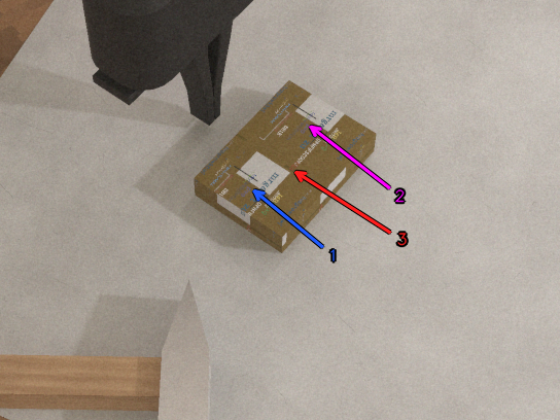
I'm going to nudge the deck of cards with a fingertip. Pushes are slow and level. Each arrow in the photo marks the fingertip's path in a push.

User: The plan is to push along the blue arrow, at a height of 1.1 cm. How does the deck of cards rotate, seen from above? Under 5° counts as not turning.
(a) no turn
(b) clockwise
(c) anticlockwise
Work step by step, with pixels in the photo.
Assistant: The push goes from (322, 246) to (254, 191).
In the photo, it goes mostly left.
The center of mass is at (285, 164).
The push's line passes below the center of mass.
Pushing left, below the center of mass, turns it clockwise.
Answer: b
